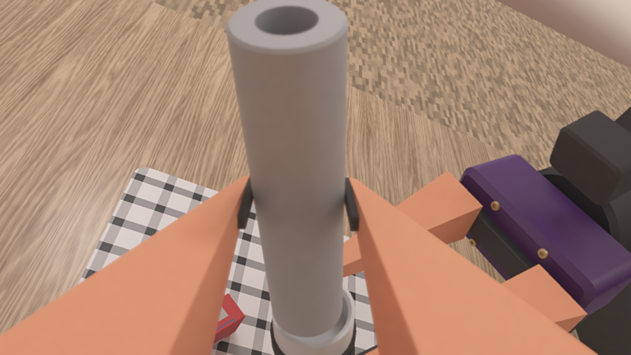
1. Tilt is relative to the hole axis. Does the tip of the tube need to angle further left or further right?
Further left

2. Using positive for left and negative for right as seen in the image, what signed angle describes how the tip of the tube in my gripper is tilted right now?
-2°

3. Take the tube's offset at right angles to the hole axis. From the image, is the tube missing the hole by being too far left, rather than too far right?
Yes

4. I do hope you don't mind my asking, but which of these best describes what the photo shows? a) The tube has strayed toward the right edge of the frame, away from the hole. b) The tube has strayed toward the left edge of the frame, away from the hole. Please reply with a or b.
b

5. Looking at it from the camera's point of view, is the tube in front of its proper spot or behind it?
front

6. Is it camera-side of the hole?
Yes.
